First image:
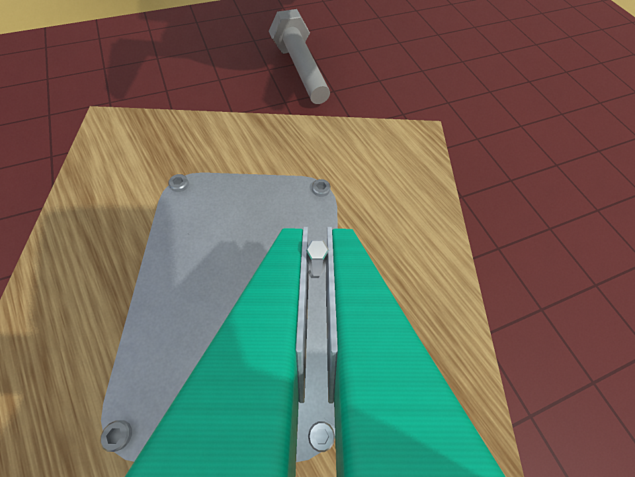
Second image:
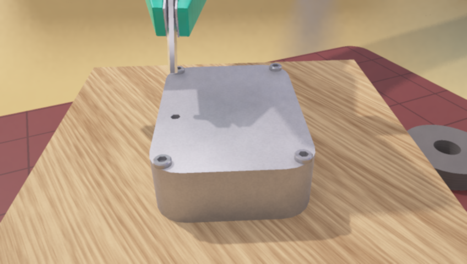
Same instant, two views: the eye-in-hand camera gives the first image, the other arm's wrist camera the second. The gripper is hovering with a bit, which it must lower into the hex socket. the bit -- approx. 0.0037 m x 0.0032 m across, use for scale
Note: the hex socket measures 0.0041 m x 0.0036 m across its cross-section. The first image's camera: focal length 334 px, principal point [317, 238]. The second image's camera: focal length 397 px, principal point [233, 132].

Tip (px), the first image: [317, 269]
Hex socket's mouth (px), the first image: [314, 272]
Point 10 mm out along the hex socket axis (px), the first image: [316, 258]
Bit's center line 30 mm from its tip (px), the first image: [317, 251]
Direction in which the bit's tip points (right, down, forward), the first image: [0.00, 0.19, 0.98]
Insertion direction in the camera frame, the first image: [-0.05, 0.47, 0.88]
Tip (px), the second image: [172, 73]
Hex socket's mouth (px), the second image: [175, 116]
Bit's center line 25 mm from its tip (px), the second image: [171, 7]
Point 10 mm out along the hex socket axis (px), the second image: [173, 94]
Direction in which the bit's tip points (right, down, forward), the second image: [-0.02, 0.96, 0.28]
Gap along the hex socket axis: 16.6 mm
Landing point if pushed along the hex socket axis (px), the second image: [176, 108]
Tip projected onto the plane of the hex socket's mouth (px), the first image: [314, 291]

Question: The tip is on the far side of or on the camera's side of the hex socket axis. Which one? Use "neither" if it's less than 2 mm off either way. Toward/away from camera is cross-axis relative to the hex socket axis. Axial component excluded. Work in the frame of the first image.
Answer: Camera's side

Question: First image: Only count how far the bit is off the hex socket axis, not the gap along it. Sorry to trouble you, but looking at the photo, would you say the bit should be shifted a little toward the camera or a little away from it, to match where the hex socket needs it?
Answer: away

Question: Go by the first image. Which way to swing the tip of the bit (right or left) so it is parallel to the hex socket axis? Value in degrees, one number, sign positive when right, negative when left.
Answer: -0.8

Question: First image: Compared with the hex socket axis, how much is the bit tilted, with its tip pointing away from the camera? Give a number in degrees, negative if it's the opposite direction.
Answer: 17.1

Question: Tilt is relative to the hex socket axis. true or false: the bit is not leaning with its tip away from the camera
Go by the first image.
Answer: false
